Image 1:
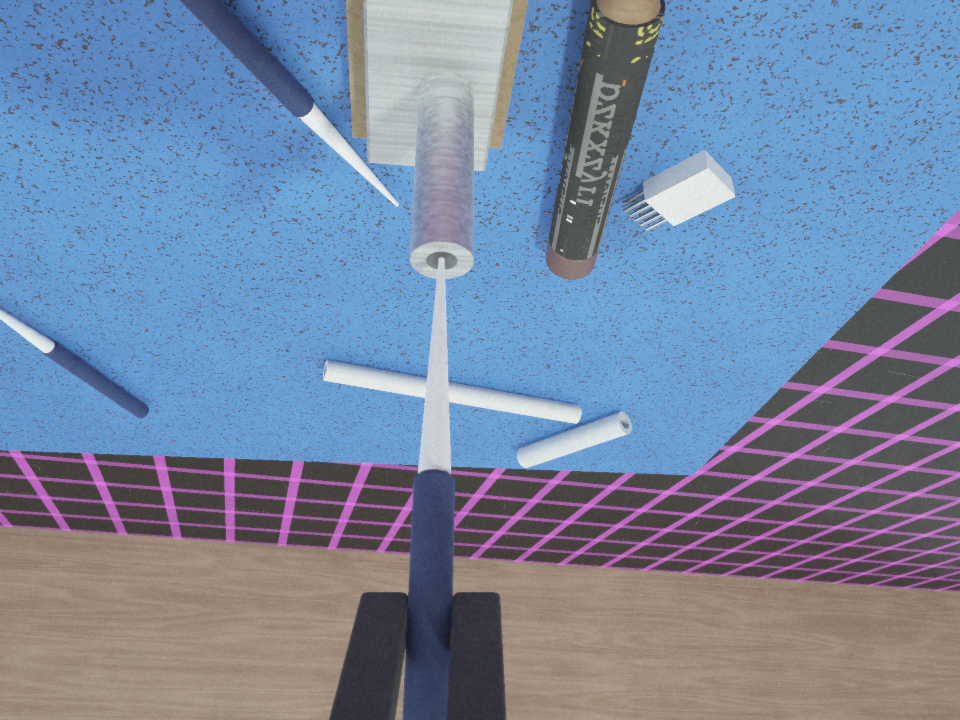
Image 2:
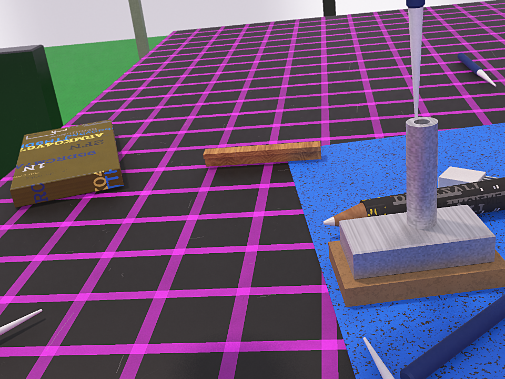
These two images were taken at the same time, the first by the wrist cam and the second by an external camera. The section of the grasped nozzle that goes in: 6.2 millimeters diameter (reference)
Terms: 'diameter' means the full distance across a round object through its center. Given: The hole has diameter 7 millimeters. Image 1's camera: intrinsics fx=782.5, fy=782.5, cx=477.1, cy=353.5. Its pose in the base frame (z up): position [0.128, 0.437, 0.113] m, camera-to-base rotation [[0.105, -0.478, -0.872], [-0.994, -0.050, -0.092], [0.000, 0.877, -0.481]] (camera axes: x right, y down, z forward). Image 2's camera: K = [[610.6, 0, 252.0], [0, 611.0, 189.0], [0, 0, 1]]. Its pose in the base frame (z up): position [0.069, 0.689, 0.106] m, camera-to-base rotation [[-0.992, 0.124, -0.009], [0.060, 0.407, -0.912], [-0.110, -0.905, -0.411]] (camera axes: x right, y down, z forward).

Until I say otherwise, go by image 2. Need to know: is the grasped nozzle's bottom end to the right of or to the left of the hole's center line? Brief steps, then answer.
Tip at (416, 119), hole at (421, 121)
Gap along the axis ≈ 1.5 mm
Pushed straight in, it lands at (416, 122)
Its miss has a component of 5.7 px to the left
Scale that way ≈ 2.3 px/mm
Offset = 5.7 / 2.3 = 2.5 mm
Final answer: Left
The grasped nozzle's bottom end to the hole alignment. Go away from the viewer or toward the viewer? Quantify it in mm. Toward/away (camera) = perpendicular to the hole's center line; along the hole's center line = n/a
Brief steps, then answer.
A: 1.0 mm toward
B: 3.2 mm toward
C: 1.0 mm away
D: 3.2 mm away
Image 2: tip at (416, 119), hole at (421, 121)
Image 1: tip at (441, 259), hole at (441, 260)
Let g be the gap along the axis, d the offset away from image 2's camera, and s the offset to the right in image 2
s ≈ -2.5 mm
In image 2 it looks 1.0 mm out along the axis: 0.95 g + 0.33 d = 1.0
In image 1 it looks -0.1 mm across the axis (right is positive): 0.94 d - 0.35 s = -0.1
Solving: g = 1.4 mm, d = -1.0 mm
Final answer: C
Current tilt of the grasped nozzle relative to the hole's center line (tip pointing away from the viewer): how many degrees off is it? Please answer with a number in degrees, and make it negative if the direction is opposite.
0
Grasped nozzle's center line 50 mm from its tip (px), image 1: (434, 478)
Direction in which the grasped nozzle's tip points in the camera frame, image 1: [0.00, -0.87, 0.49]
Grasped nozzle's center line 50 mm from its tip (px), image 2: (415, 5)
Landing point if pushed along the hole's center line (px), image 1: (441, 253)
